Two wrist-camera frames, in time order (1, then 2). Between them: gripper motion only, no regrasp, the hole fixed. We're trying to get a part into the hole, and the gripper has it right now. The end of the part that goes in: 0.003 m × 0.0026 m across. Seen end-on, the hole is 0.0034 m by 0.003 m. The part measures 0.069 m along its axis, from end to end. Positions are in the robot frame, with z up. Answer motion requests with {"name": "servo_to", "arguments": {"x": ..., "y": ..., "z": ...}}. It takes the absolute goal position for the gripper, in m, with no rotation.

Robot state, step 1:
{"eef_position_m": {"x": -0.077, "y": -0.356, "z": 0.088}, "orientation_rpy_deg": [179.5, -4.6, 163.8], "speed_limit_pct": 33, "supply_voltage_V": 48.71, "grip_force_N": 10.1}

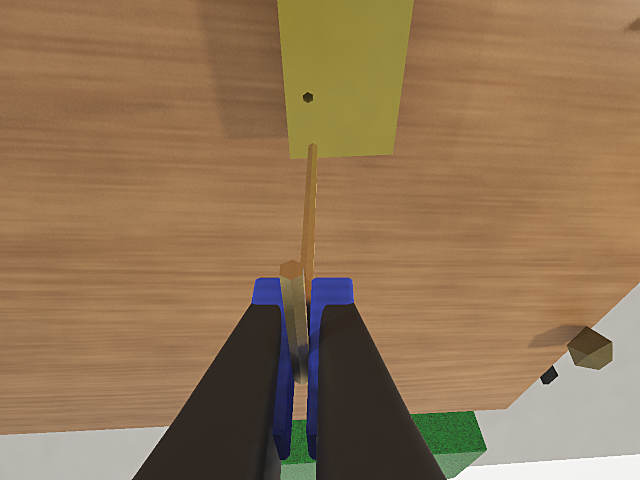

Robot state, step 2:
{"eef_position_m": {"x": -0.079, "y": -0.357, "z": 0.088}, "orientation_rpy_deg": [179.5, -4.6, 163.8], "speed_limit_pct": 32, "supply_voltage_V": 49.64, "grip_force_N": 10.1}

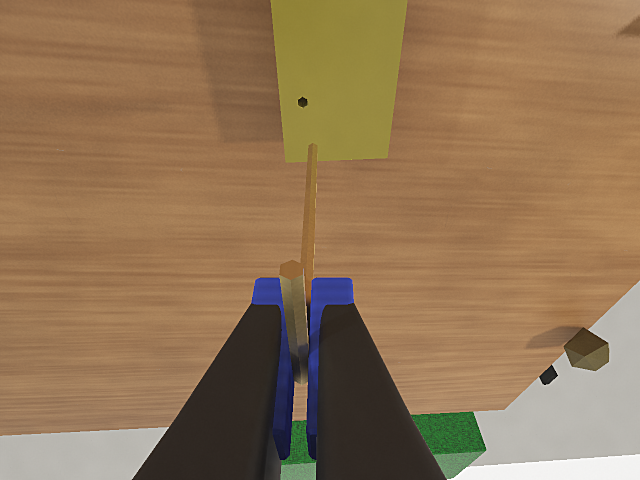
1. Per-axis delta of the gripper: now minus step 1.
{"x": -0.002, "y": -0.001, "z": 0.000}
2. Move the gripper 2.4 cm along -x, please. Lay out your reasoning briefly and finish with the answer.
Now at {"x": -0.079, "y": -0.357, "z": 0.088}
Move by {"x": -0.024, "y": 0.000, "z": 0.000}
x: -0.079 - 0.024 = -0.103
y: -0.357 + 0.000 = -0.357
z: 0.088 + 0.000 = 0.088
Answer: {"name": "servo_to", "arguments": {"x": -0.103, "y": -0.357, "z": 0.088}}
